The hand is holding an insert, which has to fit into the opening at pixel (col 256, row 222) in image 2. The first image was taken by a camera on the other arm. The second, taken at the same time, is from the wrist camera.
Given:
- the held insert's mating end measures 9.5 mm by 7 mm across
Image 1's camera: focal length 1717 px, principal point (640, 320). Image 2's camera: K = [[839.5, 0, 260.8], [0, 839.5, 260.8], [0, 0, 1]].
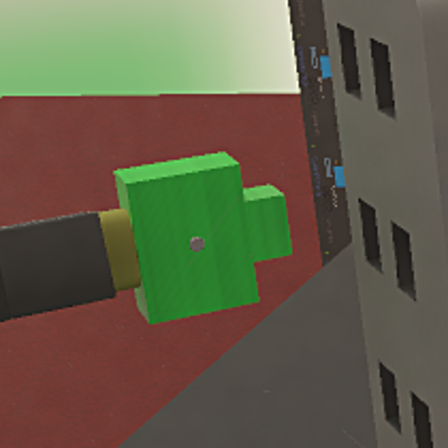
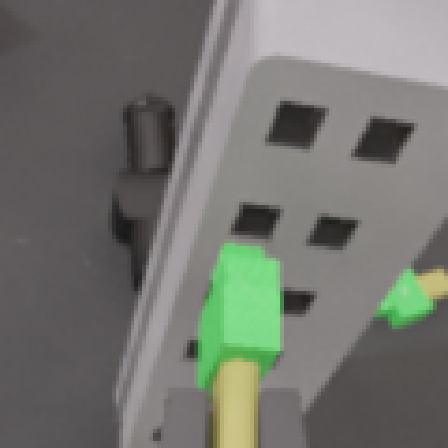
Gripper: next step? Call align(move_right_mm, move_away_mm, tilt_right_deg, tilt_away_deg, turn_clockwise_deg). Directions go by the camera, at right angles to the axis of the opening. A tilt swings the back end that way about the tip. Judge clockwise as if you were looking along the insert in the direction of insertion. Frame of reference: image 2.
align(3.2, 4.9, 0, 0, 0)

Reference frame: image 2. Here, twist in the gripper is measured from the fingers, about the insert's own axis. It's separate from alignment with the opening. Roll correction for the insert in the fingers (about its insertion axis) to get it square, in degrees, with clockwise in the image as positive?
-14°
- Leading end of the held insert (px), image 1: (282, 219)
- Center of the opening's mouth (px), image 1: (370, 235)
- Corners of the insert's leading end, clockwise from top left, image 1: (272, 185), (284, 195), (292, 252), (280, 242)
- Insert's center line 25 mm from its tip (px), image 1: (116, 250)
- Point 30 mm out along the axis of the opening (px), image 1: (176, 274)
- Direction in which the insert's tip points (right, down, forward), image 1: [0.89, -0.21, 0.41]
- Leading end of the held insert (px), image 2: (238, 260)
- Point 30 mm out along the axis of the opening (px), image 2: (255, 363)
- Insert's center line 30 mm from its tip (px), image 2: (235, 419)
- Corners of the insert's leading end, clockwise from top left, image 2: (225, 243), (262, 249), (250, 276), (214, 271)
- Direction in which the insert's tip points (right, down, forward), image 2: [0.00, -0.83, 0.56]
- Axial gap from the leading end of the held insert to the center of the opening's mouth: 1.2 cm
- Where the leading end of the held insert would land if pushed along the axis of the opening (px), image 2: (239, 206)
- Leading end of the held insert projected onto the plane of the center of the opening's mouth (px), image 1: (358, 204)

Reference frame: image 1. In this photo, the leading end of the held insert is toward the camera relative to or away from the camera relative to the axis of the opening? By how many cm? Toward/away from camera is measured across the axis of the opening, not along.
Away, 0.3 cm

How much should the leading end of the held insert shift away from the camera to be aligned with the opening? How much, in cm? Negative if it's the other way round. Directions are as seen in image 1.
-0.3
